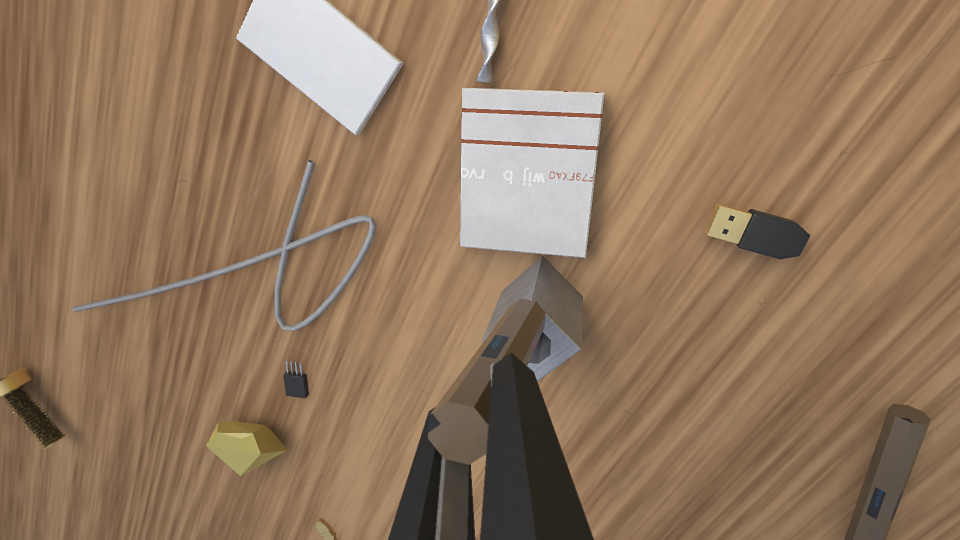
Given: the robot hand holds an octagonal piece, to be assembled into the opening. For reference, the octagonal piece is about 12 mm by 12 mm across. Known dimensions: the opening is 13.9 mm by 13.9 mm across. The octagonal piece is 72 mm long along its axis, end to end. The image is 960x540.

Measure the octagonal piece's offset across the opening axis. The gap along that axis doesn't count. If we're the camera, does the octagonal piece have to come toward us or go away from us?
away from us
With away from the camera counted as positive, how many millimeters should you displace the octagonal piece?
14 mm
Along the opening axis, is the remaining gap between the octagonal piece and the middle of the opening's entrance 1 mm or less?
no
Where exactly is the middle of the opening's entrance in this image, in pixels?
(530, 345)
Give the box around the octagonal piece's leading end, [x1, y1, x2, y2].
[507, 299, 545, 335]
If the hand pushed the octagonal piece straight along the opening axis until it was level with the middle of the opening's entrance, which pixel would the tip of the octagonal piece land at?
(529, 307)
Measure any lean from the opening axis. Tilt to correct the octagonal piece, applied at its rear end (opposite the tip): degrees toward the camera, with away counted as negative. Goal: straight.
-8°
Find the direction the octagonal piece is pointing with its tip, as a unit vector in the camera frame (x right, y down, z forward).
[0.26, -0.21, 0.94]
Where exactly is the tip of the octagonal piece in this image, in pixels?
(526, 317)
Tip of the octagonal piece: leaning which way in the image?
Right
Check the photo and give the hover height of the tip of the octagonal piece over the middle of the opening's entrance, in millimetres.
8 mm
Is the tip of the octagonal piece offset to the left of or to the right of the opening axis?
left
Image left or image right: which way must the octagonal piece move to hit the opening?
Image right
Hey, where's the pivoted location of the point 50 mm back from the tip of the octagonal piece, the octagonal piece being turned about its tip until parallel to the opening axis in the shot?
(502, 413)
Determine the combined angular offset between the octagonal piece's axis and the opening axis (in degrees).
9 degrees
